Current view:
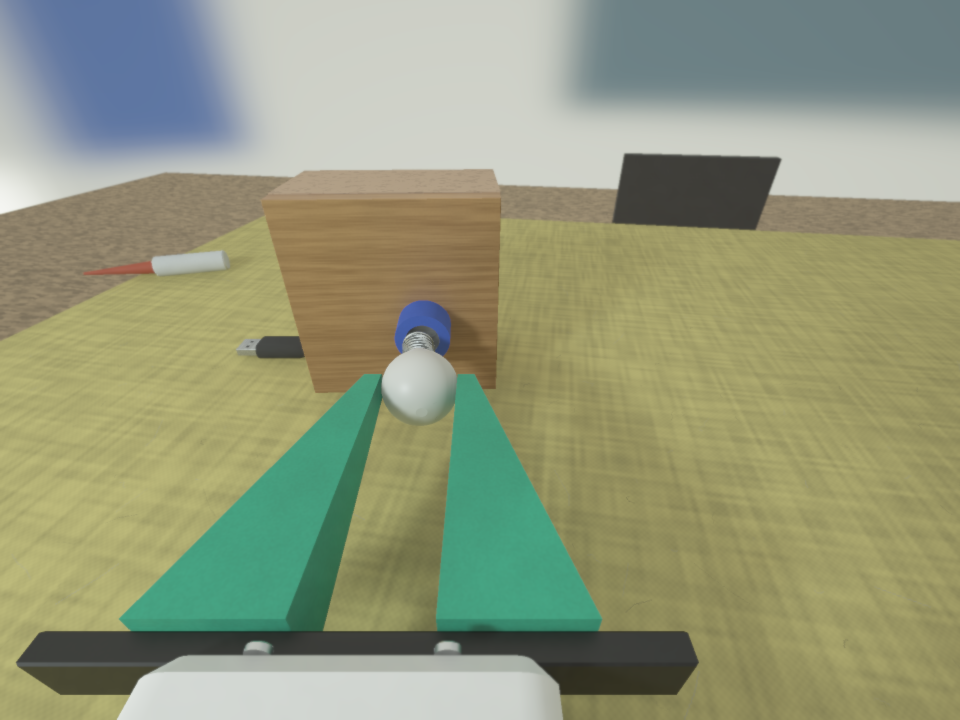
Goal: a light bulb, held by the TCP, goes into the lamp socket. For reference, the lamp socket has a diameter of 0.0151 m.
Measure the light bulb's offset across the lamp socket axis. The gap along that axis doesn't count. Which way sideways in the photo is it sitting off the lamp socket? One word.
left
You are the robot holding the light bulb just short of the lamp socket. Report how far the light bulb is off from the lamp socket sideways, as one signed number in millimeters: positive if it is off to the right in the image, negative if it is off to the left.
-1.6 mm
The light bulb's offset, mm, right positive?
-1.6 mm
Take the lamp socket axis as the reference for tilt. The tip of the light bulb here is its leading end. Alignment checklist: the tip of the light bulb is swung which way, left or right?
left
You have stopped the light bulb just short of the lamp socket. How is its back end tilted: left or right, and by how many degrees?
Right, 6°
